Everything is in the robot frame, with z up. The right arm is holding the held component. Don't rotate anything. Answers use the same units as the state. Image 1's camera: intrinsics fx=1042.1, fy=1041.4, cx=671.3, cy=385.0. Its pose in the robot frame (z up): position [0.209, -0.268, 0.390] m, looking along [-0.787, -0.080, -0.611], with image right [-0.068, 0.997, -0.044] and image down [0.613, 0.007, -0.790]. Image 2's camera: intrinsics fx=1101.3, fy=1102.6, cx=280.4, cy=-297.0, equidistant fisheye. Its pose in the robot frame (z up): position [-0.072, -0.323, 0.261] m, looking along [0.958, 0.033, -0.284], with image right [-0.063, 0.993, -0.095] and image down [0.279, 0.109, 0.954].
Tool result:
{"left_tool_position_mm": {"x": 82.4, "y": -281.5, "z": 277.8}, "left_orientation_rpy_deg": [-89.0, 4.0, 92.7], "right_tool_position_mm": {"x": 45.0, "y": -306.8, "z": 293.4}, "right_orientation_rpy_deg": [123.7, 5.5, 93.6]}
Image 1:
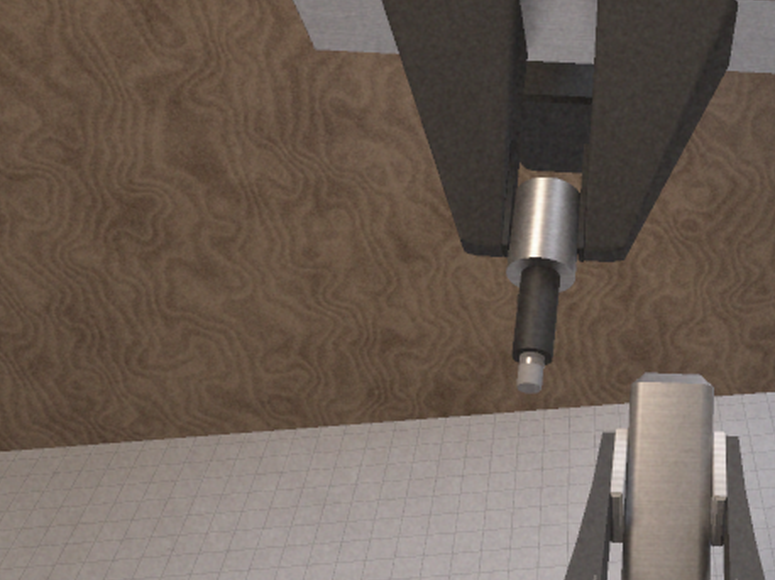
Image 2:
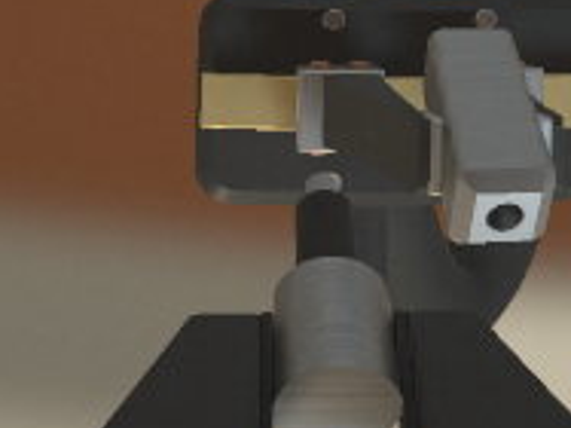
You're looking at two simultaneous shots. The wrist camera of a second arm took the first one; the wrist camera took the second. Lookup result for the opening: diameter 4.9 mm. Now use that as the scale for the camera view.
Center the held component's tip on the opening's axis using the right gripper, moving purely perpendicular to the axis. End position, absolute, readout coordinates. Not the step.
{"x": 47.6, "y": -281.6, "z": 297.3}

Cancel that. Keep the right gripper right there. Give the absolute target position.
{"x": 45.0, "y": -306.8, "z": 293.4}

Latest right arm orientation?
[123.7, 5.5, 93.6]
